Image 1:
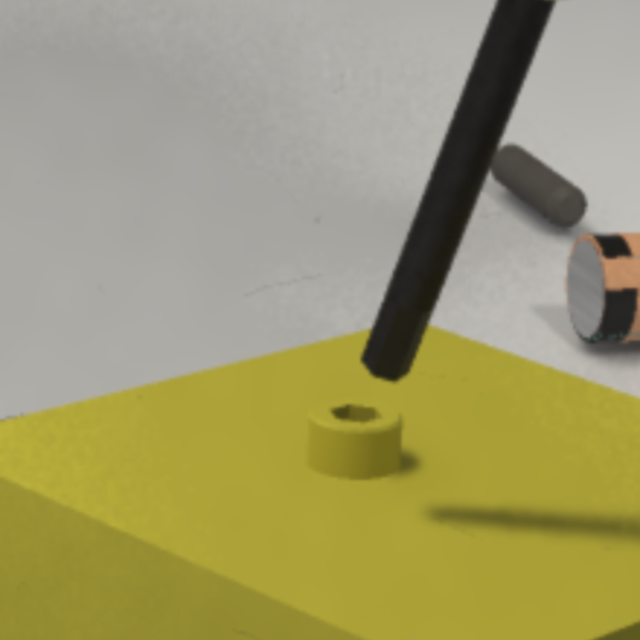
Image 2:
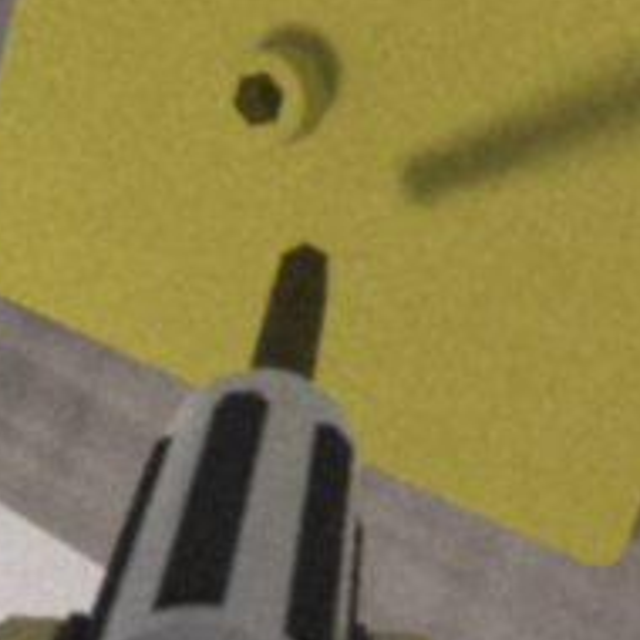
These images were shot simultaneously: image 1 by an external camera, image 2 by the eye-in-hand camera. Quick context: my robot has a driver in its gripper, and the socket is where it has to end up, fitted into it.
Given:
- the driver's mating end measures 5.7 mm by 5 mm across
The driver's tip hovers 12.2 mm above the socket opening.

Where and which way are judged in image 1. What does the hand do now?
Tilt the driver's back end 14.9° to the left and 14.5° away from the viewer, pivoting on its tip. Roll it 15.7° clockwise, as seen from its back end. Shift the driver 3 mm to the left and 19 mm away from the viewer. Then push it straight in.
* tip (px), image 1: (383, 369)
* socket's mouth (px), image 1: (356, 413)
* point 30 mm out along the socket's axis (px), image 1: (370, 169)
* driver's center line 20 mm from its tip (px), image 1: (440, 222)
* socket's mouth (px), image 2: (258, 99)
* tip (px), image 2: (305, 266)
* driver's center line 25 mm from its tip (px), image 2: (288, 343)
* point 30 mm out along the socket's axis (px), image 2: (128, 124)
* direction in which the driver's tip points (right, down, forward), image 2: [0.08, -0.21, 0.97]
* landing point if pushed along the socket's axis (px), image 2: (349, 249)
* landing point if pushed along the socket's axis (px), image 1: (377, 470)
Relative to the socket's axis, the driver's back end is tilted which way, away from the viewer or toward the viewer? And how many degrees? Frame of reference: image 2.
toward, 17.1°
